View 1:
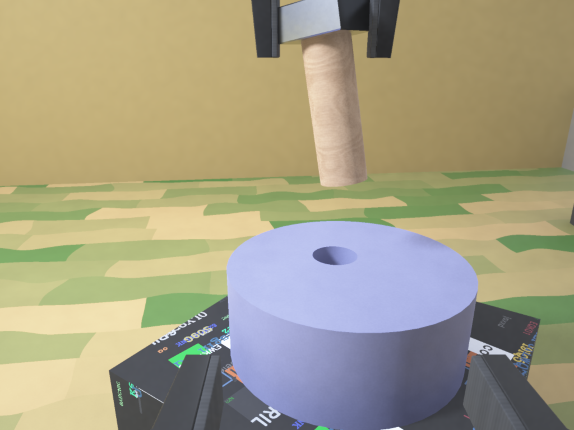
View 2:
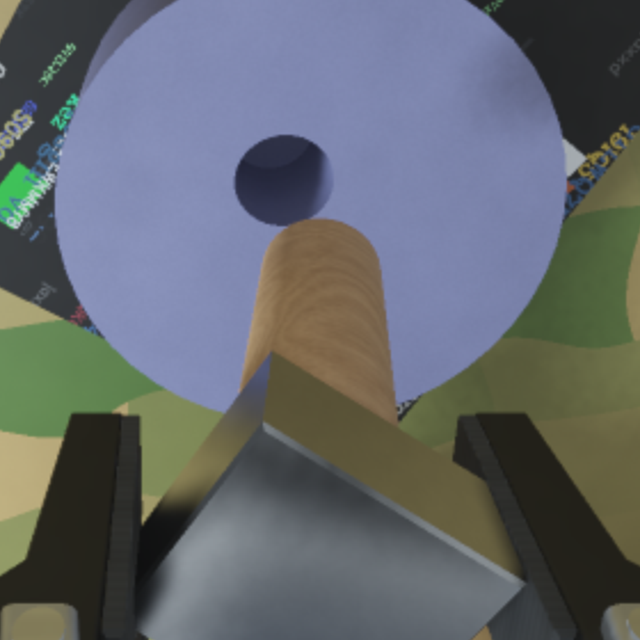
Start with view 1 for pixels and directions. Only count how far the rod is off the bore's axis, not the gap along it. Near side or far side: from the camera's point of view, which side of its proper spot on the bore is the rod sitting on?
Near side
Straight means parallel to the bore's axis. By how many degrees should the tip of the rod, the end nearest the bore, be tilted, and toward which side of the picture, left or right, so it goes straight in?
9° to the left
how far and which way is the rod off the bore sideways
3 mm right
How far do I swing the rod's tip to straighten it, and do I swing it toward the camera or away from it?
3°, away from the camera
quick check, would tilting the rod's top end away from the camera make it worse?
yes
